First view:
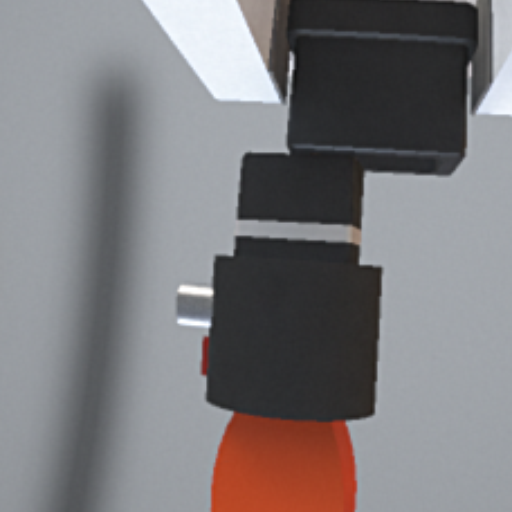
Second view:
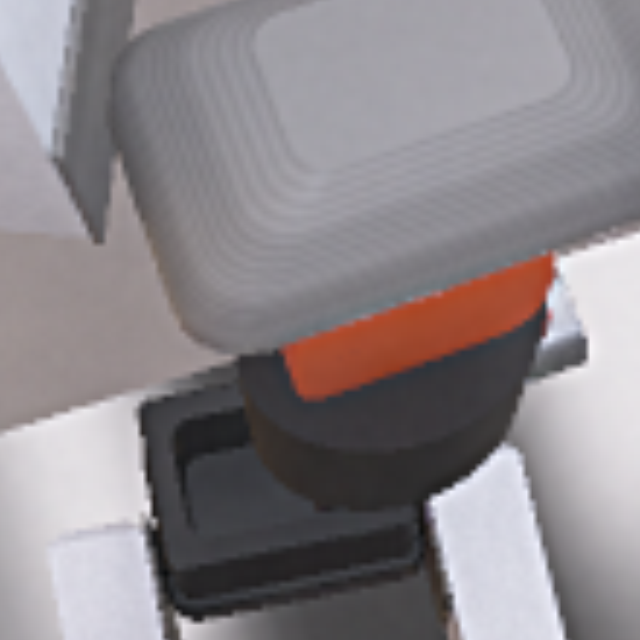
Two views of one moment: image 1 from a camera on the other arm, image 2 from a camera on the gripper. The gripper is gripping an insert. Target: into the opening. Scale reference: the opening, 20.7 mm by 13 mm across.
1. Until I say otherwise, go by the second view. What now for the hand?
Twist the insert 8 deg clockwise, as seen from its tail end. Move the insert 11.0 mm left and 2.1 mm down in the image. Then slide it straight in.
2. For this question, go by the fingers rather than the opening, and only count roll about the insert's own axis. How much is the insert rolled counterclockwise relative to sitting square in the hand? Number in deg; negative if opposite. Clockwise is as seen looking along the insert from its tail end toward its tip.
+25
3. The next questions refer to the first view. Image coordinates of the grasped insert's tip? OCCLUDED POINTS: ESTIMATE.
[304, 159]
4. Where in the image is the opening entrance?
[375, 163]
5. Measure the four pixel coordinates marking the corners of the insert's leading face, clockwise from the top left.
[243, 151], [353, 155], [363, 167], [262, 163]
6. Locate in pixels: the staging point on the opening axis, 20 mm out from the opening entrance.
[368, 290]
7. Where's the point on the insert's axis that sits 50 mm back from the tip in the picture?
[286, 473]
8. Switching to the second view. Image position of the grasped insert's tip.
[382, 442]
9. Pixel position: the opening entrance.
[276, 461]
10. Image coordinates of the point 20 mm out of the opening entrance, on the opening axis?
[267, 410]
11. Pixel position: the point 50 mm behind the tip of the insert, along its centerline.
[394, 279]
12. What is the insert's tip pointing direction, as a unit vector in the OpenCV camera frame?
[-0.03, 0.34, 0.94]
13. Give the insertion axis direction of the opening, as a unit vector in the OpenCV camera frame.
[-0.03, 0.34, 0.94]
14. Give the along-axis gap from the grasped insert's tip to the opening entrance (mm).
0.2 mm
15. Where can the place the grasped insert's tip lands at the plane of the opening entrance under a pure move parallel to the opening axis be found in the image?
[382, 443]
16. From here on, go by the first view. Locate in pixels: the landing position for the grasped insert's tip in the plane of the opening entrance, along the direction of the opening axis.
[304, 158]
